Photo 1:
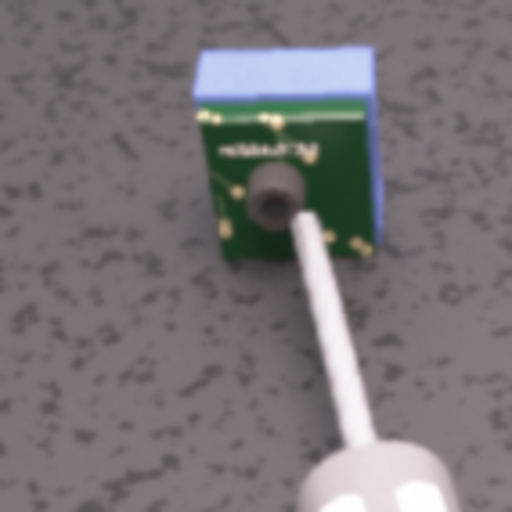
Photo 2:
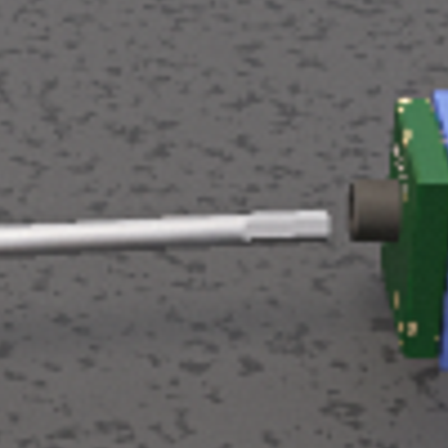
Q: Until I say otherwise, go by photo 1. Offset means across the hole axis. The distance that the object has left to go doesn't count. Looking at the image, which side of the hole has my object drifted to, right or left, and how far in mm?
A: Right, 3.9 mm
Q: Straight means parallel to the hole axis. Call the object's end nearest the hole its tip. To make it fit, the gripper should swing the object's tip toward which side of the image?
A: Right
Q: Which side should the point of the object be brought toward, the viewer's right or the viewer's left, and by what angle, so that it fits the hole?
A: The viewer's right, 10°
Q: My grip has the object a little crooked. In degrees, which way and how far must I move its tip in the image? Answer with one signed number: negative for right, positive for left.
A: -10°
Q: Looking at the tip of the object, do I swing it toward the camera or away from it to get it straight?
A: Toward
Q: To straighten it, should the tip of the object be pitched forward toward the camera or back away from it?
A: The tip should be pitched forward toward the camera.
